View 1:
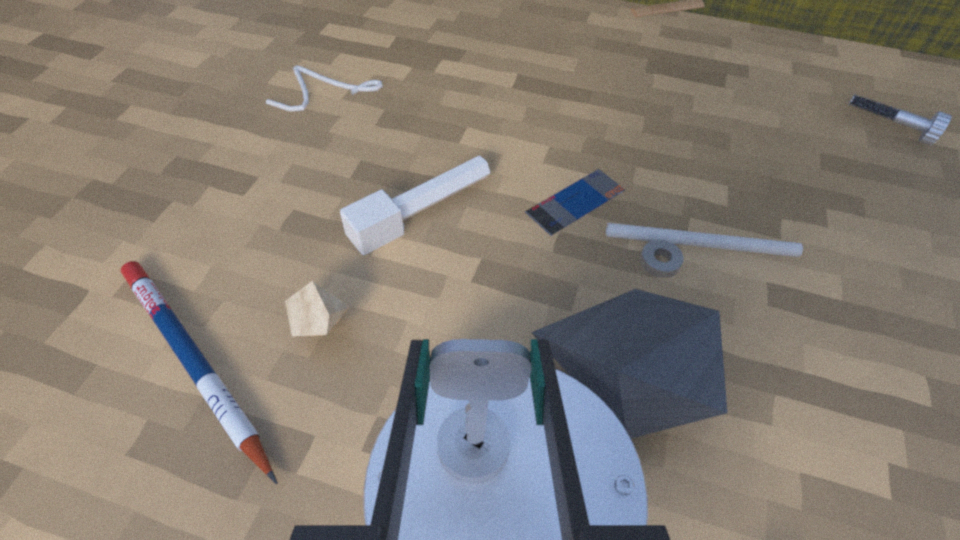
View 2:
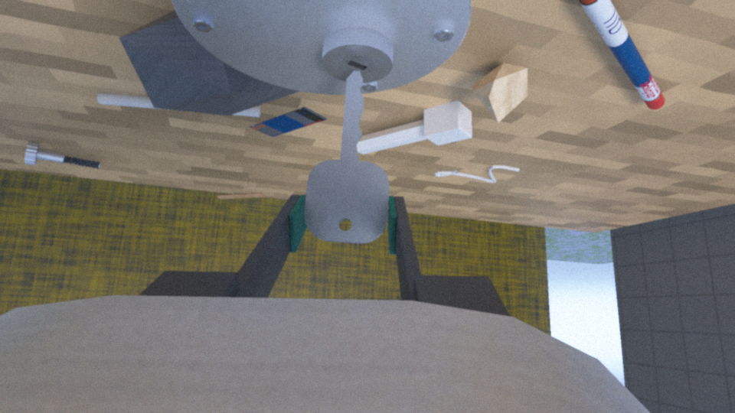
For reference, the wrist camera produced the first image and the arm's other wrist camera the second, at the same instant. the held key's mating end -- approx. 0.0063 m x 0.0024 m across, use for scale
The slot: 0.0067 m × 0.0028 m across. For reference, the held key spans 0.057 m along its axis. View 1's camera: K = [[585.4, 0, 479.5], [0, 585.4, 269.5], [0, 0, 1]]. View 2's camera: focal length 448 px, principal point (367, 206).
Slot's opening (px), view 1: (473, 440)
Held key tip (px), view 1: (473, 440)
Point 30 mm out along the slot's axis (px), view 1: (474, 401)
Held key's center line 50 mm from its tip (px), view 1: (480, 360)
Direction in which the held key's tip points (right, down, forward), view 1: [-0.05, 0.63, 0.77]
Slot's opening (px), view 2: (357, 65)
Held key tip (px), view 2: (356, 72)
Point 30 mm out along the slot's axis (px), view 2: (353, 148)
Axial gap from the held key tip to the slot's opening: 3.6 mm
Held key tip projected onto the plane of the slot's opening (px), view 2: (357, 63)
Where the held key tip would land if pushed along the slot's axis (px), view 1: (473, 444)
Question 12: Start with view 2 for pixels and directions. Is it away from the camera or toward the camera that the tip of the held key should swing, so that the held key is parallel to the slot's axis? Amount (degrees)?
Away, 2°
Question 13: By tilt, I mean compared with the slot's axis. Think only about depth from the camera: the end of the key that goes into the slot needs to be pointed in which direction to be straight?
Away from the camera
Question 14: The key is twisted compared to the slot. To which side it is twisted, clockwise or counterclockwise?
Counterclockwise
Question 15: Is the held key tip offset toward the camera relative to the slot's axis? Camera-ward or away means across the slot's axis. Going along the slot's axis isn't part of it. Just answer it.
Yes
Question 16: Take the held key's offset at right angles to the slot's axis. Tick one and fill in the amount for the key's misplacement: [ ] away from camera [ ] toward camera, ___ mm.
Toward camera, 1.3 mm
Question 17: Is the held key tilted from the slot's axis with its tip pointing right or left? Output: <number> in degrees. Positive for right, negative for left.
1
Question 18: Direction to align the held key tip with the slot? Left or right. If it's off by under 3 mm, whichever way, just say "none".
none
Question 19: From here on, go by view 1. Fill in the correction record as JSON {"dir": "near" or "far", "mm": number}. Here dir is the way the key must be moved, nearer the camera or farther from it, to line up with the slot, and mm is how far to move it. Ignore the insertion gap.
{"dir": "far", "mm": 1.3}
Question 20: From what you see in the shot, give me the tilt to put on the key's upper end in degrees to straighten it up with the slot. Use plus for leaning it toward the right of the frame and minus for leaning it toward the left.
-2°
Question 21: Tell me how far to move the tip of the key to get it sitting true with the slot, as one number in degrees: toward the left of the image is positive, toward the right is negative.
-2°
